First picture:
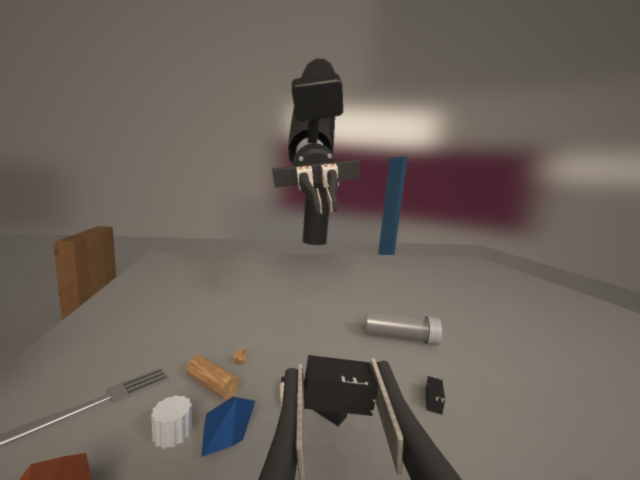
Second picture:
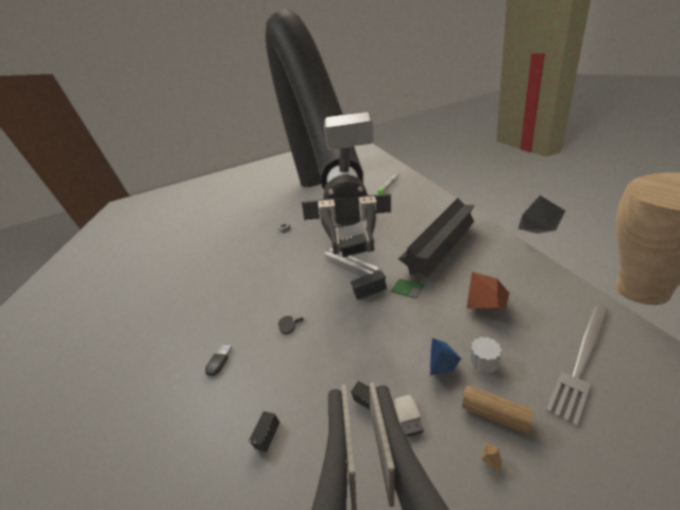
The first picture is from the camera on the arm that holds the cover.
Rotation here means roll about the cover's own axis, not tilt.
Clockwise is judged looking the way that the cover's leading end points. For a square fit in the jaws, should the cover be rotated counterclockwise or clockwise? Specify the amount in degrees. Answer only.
12.2 deg counterclockwise
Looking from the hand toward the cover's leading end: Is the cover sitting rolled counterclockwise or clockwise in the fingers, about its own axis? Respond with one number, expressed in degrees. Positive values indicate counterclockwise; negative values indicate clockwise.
-12.2
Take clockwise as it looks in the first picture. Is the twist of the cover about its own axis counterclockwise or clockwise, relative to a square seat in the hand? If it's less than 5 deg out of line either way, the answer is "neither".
clockwise
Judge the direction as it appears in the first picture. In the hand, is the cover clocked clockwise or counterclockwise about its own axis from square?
clockwise
